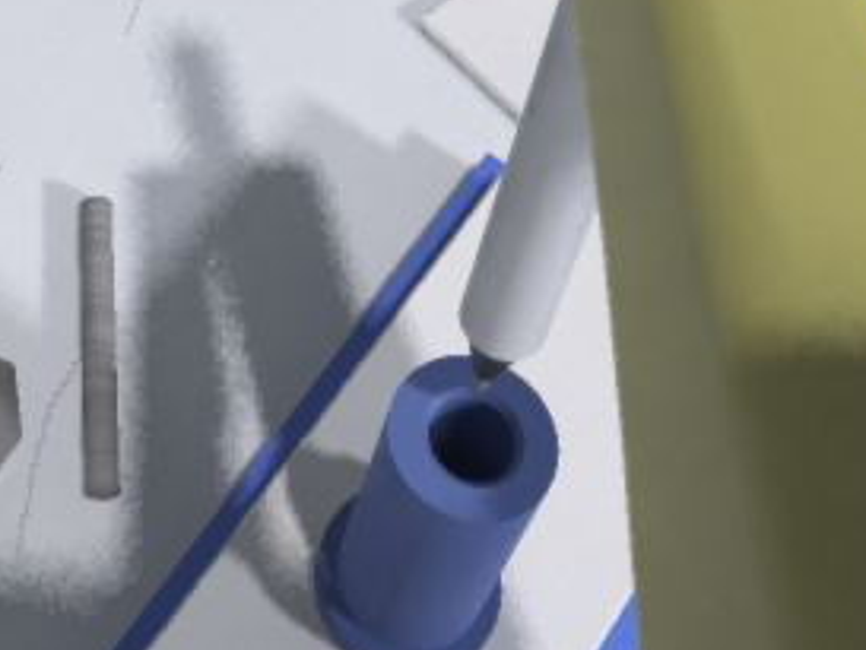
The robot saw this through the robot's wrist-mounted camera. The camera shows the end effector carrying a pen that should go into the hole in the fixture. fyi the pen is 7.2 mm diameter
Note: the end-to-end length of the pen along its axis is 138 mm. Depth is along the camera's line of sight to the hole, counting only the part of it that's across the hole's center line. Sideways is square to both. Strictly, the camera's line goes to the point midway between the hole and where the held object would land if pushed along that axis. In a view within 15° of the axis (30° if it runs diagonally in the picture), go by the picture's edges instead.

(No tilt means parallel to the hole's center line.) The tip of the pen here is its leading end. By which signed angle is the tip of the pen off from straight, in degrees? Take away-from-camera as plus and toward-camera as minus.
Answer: -7°

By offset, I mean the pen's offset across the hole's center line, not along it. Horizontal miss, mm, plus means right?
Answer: -1.2 mm

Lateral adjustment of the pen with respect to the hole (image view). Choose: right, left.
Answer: Right
